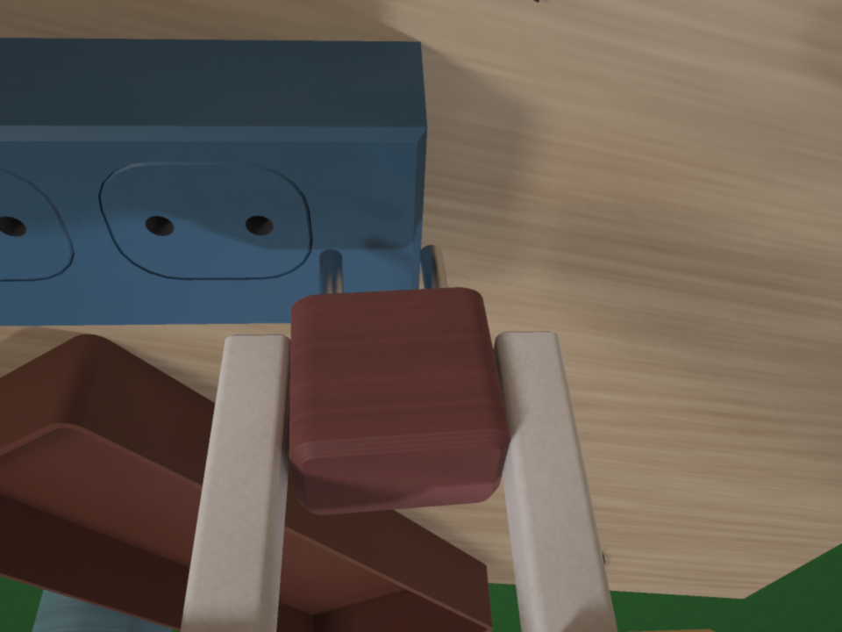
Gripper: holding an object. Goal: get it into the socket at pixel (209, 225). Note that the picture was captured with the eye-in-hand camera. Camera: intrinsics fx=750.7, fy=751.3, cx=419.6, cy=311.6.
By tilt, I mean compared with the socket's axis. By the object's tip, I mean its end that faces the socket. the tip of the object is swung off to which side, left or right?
left

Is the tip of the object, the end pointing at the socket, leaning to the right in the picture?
No

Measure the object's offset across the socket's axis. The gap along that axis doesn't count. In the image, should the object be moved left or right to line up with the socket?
Left

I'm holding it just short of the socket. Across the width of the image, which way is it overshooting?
To the right.
